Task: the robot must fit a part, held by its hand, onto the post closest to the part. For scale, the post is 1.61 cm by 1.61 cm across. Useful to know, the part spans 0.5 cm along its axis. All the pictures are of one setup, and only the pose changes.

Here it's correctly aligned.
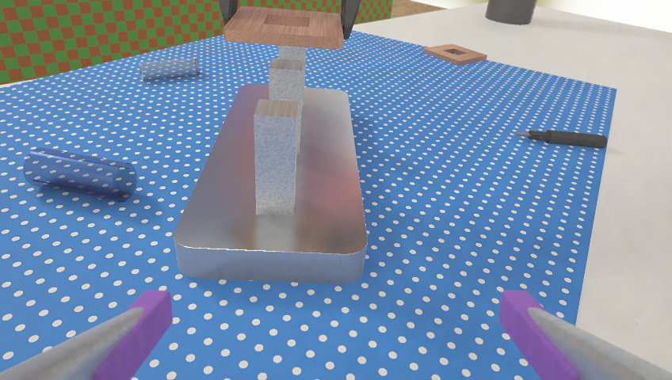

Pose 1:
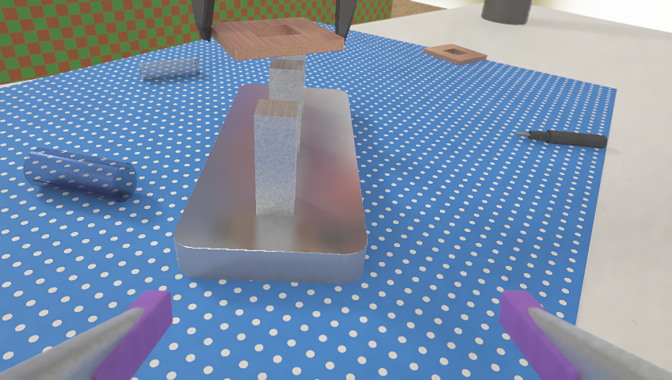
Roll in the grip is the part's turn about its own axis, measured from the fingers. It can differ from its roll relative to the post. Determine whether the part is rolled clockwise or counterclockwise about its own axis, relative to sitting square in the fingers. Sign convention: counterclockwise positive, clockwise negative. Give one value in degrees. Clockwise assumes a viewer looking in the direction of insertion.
24
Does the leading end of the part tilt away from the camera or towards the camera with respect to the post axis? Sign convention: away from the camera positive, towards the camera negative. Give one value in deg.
-1
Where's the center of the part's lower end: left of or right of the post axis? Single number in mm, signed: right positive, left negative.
-6.3
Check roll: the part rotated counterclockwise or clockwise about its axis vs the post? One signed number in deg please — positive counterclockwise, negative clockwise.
24
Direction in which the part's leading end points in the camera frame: [-0.03, 0.85, 0.53]

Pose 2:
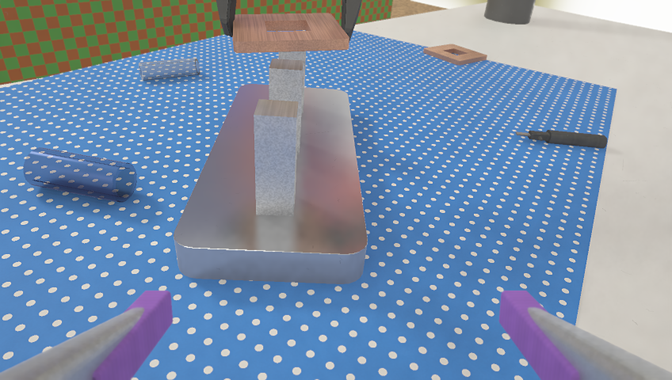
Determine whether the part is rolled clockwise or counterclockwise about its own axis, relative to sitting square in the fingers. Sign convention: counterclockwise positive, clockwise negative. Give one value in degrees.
9
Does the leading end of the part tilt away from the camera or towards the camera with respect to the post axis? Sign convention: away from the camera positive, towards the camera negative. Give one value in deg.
1
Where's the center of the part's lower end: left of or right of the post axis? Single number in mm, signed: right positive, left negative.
0.2
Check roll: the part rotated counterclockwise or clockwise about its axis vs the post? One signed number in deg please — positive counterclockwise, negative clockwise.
9
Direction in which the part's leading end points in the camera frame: [-0.02, 0.83, 0.56]

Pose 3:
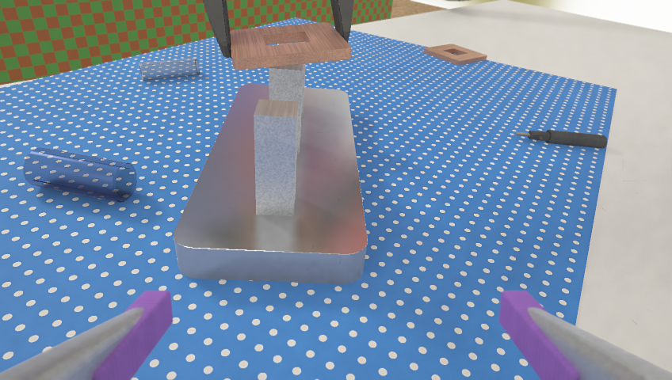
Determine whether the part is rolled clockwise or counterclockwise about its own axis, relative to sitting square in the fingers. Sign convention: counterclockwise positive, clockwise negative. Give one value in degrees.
2
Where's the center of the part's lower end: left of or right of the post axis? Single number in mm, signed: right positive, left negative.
0.0
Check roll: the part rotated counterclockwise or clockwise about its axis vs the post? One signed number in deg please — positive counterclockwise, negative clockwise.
11
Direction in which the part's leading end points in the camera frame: [0.03, 0.84, 0.55]

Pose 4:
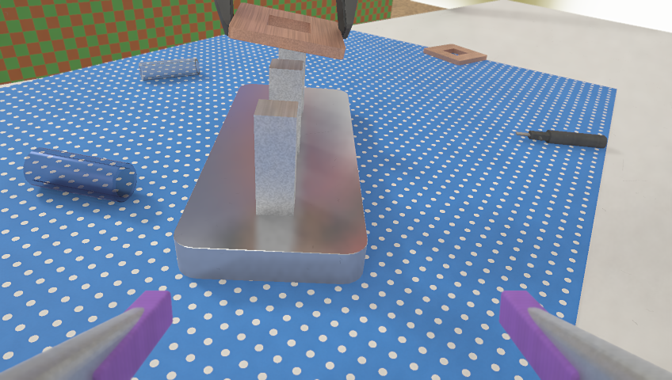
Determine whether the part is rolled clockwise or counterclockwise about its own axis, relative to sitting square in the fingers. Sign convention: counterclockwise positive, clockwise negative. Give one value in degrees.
-7
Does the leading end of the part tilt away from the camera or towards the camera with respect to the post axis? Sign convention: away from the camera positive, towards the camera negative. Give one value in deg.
1
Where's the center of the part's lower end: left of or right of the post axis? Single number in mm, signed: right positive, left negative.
0.4
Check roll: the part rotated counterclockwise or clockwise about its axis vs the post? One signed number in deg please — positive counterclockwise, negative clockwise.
3
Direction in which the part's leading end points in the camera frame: [-0.21, 0.82, 0.53]

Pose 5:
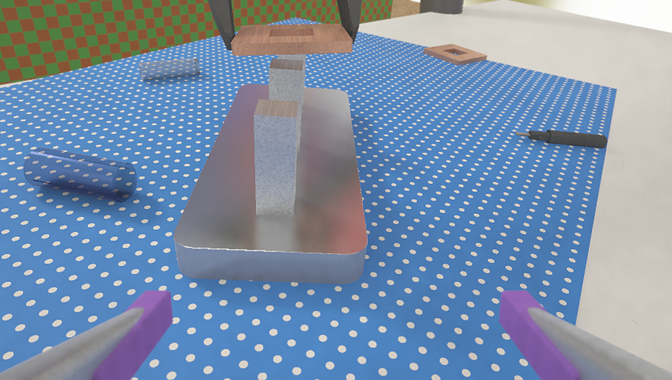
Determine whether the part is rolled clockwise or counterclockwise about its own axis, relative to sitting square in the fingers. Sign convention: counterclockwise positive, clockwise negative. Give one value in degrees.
-8
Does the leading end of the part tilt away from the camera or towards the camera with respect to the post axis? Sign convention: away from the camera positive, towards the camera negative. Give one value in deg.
-5
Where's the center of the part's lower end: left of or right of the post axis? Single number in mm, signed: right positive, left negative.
2.6
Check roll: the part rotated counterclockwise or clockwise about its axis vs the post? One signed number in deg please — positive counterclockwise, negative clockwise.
4
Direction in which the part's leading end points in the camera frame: [0.01, 0.88, 0.48]

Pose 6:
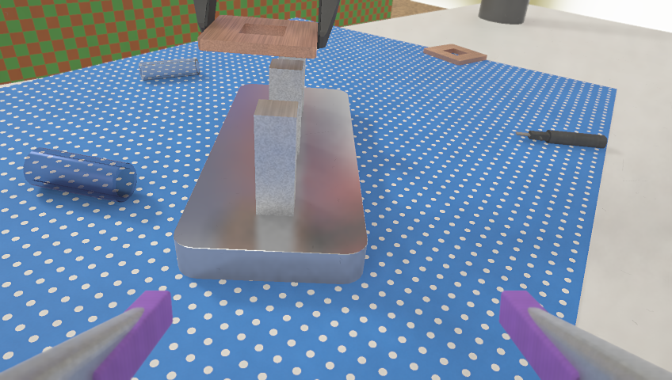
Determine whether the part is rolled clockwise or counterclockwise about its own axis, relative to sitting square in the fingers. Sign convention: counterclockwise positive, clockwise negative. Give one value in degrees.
0
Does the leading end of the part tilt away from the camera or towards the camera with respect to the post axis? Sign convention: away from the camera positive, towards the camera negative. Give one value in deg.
0
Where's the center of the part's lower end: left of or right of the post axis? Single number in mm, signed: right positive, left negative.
-11.2
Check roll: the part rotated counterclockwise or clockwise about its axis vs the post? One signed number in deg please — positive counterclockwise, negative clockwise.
0
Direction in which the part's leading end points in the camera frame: [-0.08, 0.84, 0.53]

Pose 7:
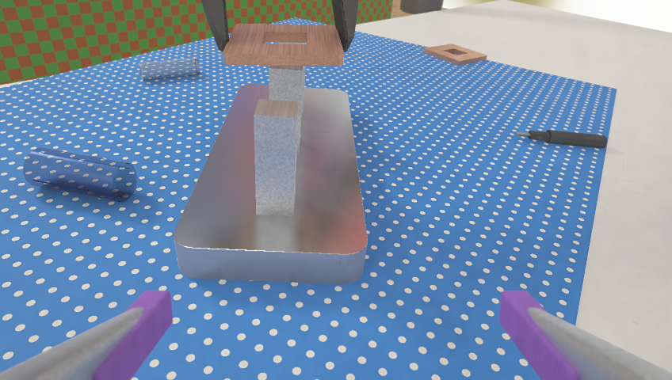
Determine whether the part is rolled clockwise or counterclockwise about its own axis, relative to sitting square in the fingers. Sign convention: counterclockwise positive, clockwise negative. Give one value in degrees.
-11
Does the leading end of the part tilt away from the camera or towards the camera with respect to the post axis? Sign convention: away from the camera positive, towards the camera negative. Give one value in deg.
1
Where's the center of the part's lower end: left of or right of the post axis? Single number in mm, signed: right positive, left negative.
-0.7
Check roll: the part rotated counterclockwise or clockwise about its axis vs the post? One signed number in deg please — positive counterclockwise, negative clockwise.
3
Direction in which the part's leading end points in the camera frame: [-0.03, 0.83, 0.56]
